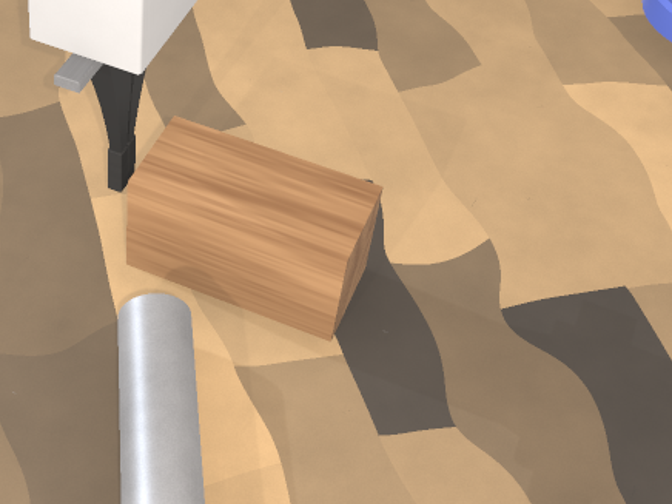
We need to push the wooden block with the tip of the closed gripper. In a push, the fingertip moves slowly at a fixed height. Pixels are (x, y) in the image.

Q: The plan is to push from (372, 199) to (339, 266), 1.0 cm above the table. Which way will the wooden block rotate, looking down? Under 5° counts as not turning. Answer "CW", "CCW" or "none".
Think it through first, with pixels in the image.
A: In the image, it goes mostly down.
The center of mass is at (251, 226). Projected to the push's height, it's at (247, 251).
The push's line passes right of the center of mass.
Pushing down, right of the center of mass, turns it clockwise.
Answer: CW
